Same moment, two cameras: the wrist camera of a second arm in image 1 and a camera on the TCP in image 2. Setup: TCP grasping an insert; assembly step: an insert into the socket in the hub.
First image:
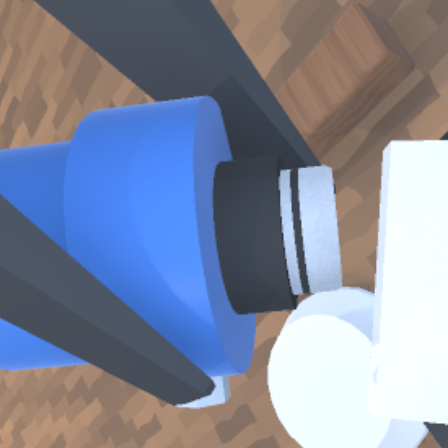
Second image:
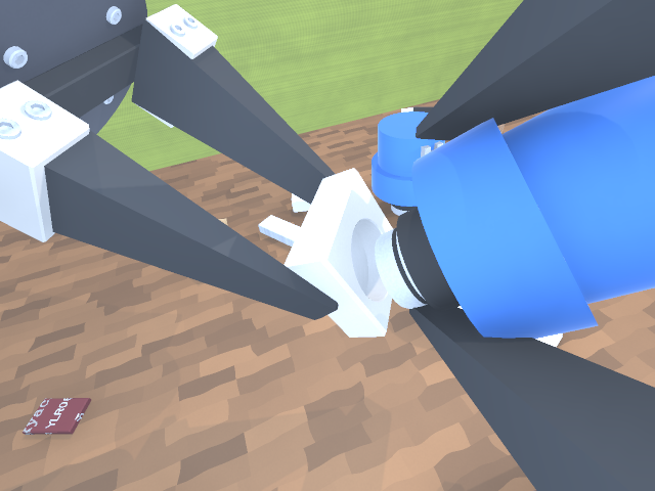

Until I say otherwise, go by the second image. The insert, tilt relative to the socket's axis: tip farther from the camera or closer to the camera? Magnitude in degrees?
0°

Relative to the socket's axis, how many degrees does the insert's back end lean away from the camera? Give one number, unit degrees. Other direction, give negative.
0

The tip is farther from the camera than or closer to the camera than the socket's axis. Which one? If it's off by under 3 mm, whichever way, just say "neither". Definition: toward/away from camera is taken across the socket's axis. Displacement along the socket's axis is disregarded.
Closer

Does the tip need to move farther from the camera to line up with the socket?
Yes

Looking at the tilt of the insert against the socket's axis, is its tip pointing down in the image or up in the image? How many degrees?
12° down

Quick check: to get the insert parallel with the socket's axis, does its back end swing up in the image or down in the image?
Down

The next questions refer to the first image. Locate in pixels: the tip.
[336, 228]

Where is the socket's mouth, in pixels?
[383, 266]

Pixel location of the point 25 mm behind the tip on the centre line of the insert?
[221, 240]

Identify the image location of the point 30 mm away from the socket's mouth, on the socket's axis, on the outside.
[247, 260]

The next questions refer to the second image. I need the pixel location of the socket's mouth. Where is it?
[373, 259]

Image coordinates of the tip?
[395, 271]

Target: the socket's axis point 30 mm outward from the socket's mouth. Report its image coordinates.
[457, 244]

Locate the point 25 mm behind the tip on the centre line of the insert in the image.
[469, 243]

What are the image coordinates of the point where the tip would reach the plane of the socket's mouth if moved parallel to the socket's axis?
[368, 275]

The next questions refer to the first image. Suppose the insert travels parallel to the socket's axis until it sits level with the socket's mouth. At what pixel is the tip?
[385, 229]

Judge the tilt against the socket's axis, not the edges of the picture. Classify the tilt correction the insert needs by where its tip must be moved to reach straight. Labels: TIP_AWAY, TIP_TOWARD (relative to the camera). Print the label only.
TIP_TOWARD
